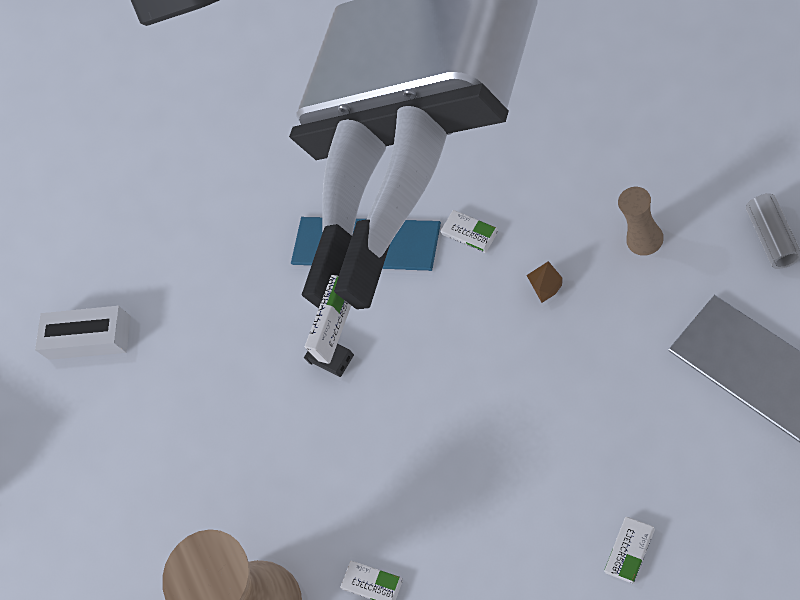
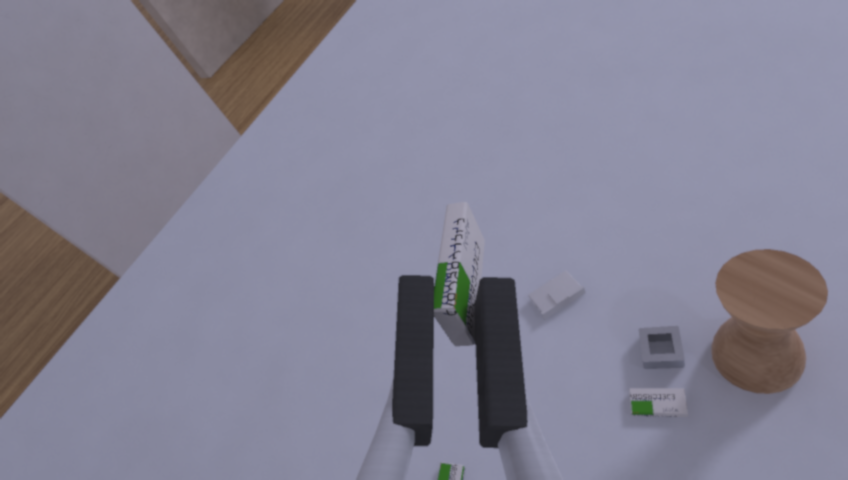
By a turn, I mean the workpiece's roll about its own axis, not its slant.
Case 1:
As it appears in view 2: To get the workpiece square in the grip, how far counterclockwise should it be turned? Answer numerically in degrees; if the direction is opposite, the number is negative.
-23
